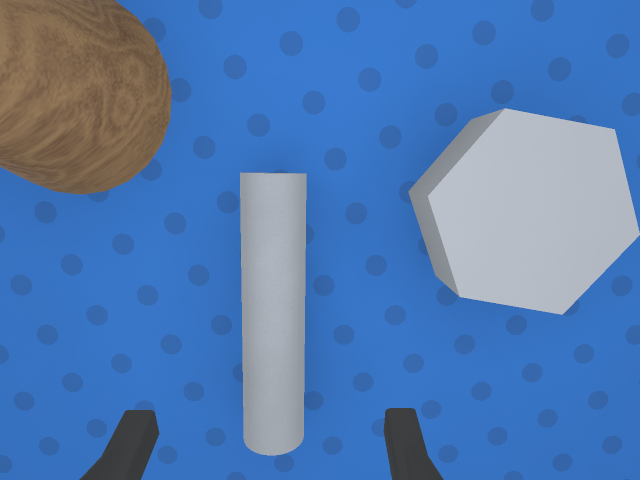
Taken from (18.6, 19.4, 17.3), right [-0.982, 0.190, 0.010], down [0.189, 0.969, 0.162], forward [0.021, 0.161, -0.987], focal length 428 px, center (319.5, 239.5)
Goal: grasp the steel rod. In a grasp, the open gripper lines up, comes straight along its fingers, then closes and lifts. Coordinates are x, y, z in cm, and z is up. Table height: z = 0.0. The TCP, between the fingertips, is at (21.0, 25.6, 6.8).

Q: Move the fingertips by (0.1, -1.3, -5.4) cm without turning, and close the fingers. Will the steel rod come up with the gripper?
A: Yes.

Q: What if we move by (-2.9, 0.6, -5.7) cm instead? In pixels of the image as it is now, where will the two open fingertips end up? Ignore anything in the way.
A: (284, 338) and (434, 337)

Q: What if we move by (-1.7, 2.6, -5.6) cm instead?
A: (266, 392) and (415, 391)

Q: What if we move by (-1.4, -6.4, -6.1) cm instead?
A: (210, 170) and (367, 170)

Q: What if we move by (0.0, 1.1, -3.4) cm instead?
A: (201, 394) and (374, 393)
